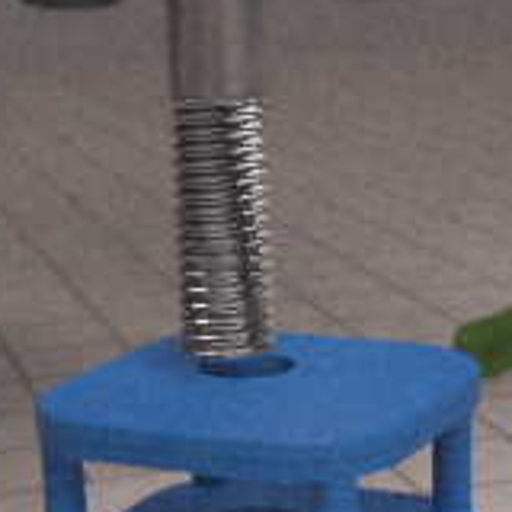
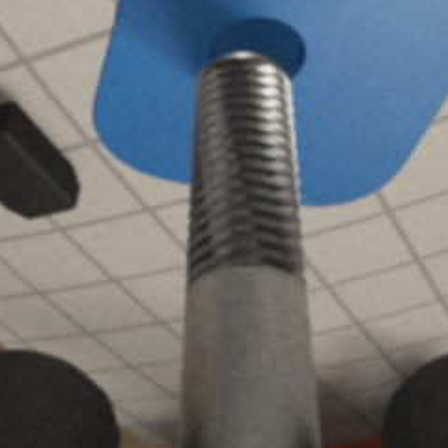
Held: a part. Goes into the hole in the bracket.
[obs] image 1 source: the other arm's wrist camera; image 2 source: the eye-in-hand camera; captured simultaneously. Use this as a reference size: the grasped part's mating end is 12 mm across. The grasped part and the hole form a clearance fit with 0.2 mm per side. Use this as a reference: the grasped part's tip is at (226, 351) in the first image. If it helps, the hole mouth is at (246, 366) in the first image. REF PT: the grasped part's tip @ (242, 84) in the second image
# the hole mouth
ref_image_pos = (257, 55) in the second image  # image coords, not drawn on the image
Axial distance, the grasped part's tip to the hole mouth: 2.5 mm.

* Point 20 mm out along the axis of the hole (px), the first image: (239, 207)
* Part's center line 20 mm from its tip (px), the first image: (221, 191)
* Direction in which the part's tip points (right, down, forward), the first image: [0.03, 0.94, 0.35]
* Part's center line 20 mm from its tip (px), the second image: (244, 207)
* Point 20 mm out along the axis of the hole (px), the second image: (260, 173)
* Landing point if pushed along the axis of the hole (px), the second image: (242, 71)
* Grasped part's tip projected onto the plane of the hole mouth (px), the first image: (227, 371)
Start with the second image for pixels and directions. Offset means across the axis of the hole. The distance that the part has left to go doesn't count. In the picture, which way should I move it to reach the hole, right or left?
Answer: right
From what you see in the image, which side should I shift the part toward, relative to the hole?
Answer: The right
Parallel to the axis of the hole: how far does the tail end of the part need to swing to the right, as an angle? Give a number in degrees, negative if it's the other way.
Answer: -1
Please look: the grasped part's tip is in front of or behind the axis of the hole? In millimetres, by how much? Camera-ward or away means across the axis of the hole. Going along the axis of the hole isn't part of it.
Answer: 2.7 mm behind
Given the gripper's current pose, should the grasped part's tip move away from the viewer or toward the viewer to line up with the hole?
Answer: Toward
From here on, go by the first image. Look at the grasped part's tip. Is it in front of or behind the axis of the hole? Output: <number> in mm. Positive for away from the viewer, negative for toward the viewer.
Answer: -2.3
